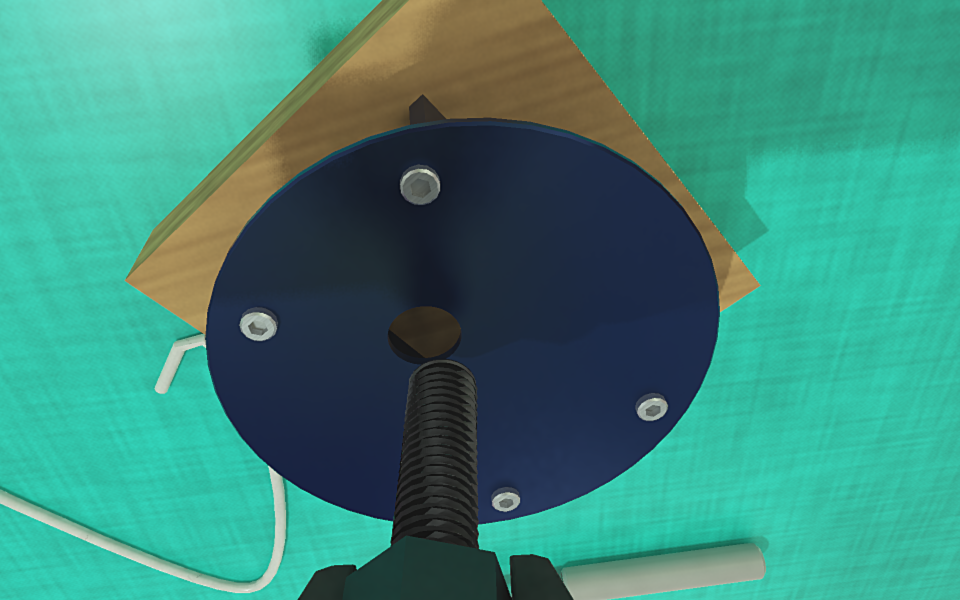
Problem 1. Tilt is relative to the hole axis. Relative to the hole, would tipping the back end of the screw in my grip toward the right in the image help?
Yes

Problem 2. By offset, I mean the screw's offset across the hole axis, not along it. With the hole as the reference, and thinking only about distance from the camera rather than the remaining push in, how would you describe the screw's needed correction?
Closer to the camera

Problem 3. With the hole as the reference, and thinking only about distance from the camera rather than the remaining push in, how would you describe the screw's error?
Further from the camera than the target

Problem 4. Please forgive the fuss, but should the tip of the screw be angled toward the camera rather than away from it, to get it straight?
Yes

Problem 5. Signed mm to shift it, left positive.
2 mm
